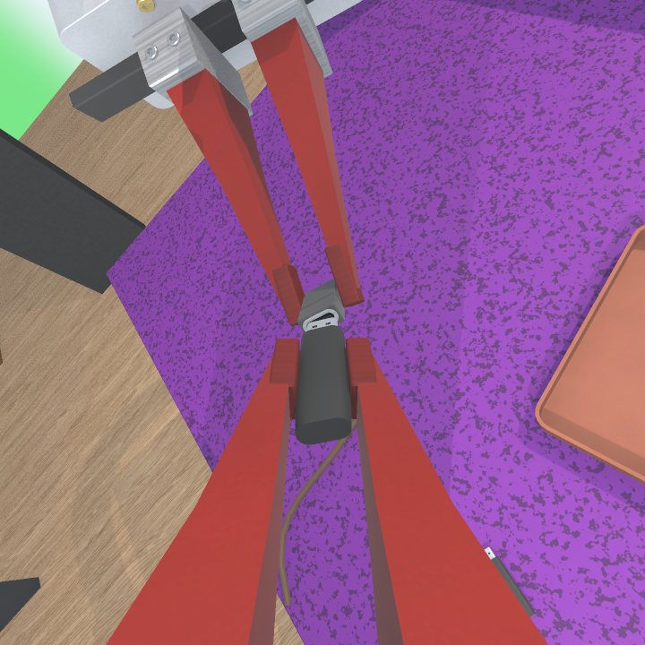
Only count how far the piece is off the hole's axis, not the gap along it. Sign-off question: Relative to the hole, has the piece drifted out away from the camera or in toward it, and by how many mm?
In toward the camera, 1.8 mm

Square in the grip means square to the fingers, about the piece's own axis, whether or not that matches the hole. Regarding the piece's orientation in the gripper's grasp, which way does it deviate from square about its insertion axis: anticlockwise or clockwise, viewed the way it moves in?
Anticlockwise

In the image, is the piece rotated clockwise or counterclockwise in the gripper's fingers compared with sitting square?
counterclockwise

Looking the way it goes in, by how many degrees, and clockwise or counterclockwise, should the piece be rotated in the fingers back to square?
It should be rotated 14° clockwise back to square.

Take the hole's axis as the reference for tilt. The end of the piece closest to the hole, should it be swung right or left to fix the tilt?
It should be swung right.

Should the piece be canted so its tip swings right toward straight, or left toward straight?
Right

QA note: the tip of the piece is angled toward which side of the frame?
Left

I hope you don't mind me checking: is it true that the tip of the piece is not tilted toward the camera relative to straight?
No

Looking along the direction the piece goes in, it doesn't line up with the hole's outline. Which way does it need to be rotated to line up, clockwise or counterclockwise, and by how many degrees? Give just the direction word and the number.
counterclockwise 16
